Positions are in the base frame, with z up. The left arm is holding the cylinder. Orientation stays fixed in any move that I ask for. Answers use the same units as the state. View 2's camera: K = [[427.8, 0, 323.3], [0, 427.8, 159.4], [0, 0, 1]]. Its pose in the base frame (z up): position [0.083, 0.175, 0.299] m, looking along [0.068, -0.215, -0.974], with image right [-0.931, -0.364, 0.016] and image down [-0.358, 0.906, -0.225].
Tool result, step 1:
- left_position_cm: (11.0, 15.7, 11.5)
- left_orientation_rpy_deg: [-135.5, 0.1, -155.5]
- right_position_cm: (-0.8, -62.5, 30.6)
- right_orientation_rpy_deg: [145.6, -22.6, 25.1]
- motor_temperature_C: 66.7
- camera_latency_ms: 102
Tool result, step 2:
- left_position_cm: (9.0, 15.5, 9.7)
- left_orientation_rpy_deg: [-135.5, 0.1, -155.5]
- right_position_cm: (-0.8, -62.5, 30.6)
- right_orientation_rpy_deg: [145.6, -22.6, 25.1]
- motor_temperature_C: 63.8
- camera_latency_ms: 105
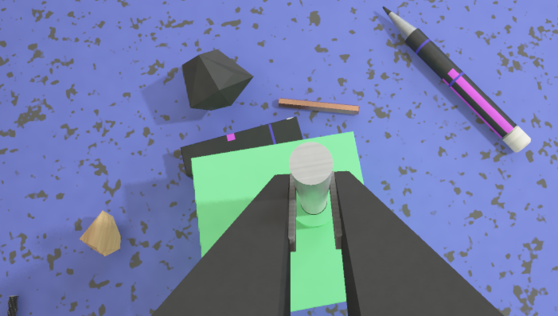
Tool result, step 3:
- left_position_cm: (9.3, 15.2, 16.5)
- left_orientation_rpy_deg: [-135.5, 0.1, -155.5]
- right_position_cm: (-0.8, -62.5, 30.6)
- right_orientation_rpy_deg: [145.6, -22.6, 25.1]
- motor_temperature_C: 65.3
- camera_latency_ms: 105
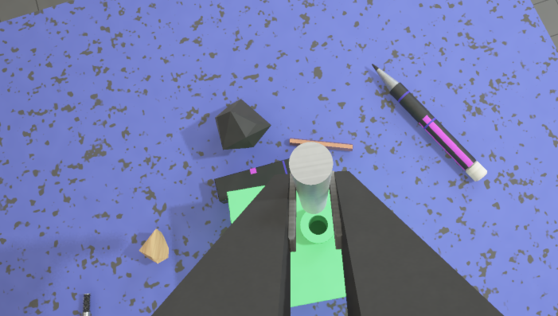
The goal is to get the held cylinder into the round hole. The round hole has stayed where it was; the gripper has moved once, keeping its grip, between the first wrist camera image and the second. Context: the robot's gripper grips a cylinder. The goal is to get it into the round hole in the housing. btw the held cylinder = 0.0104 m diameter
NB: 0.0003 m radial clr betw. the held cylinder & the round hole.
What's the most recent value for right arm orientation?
[145.6, -22.6, 25.1]

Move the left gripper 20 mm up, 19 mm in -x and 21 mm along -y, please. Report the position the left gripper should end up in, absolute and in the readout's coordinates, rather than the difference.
(7.4, 13.1, 18.5)
